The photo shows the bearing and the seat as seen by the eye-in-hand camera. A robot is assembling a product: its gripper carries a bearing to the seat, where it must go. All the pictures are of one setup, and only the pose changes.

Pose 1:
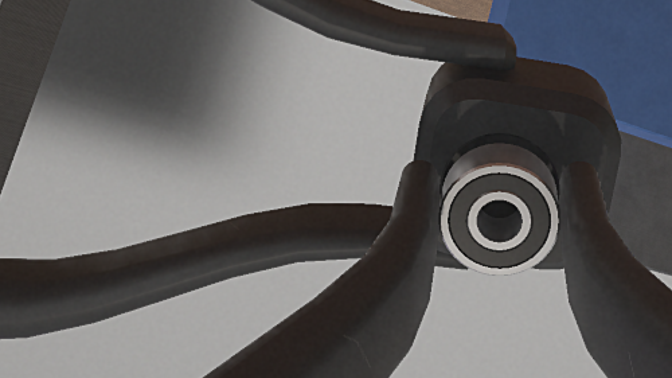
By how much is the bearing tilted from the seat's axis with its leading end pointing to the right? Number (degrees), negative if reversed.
0
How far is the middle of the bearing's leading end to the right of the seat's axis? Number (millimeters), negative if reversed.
0.0
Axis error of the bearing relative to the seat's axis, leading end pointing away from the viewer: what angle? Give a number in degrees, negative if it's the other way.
0
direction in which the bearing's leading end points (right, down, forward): [0.02, -0.22, 0.97]
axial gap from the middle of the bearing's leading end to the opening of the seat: 2.7 mm

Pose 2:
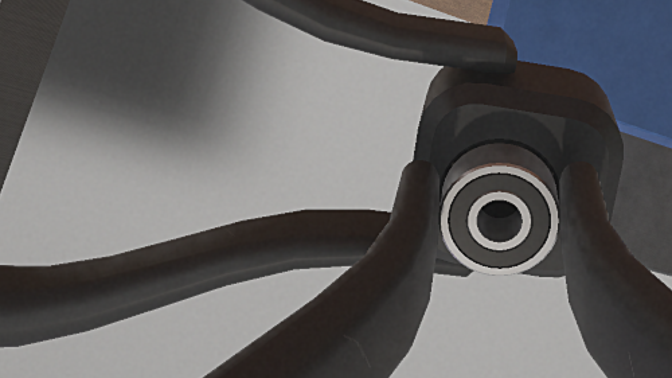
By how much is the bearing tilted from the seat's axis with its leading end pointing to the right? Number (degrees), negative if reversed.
0
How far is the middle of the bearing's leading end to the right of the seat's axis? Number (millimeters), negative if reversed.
0.0
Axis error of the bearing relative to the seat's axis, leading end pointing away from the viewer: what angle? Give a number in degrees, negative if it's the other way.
0
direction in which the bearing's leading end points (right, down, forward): [0.02, -0.22, 0.97]
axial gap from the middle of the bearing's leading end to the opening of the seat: 0.2 mm

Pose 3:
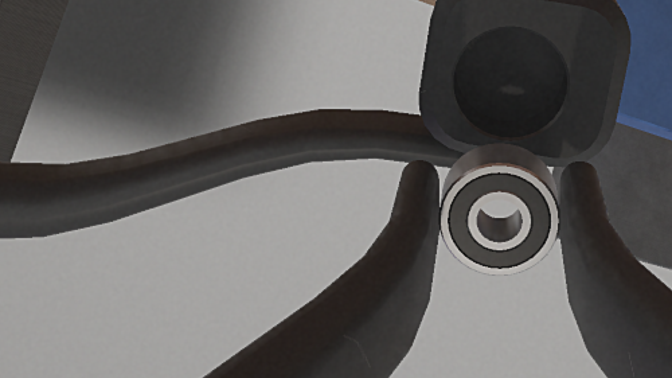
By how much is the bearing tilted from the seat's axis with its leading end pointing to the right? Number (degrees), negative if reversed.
0
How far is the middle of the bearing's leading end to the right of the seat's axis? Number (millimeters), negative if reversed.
-1.7
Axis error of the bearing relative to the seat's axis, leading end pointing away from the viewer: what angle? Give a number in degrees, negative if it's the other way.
0
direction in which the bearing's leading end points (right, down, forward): [0.02, -0.22, 0.97]
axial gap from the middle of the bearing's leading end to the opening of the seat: 7.2 mm

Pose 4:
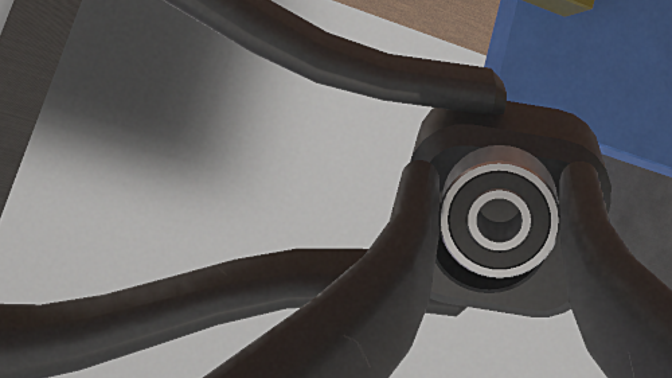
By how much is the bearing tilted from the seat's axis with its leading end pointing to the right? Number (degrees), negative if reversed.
0
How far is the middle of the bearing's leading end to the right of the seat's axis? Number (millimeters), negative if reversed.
1.4
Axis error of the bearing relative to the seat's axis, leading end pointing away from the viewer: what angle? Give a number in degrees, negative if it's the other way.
3
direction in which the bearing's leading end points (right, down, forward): [0.03, -0.15, 0.99]
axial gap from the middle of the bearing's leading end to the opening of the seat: 0.5 mm

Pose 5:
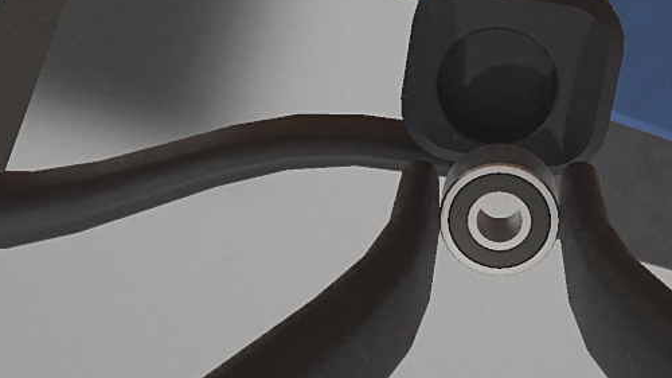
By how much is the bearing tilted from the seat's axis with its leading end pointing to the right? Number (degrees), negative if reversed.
0
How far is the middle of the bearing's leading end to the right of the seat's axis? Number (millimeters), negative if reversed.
0.5
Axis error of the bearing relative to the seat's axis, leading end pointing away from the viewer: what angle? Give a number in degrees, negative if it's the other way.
0
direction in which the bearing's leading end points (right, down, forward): [0.03, -0.22, 0.97]
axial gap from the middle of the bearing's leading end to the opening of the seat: 0.2 mm

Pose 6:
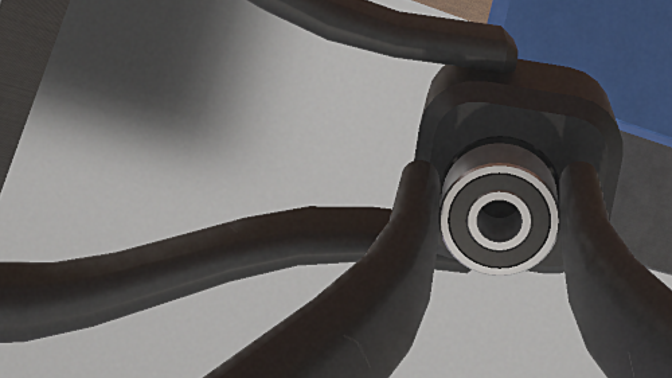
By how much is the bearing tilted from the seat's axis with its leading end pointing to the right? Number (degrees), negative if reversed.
0
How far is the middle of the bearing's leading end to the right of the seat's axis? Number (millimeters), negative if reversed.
-0.1
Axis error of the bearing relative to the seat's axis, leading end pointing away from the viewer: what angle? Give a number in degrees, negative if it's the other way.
0
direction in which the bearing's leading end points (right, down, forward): [0.02, -0.23, 0.97]
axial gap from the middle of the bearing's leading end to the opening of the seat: 1.6 mm
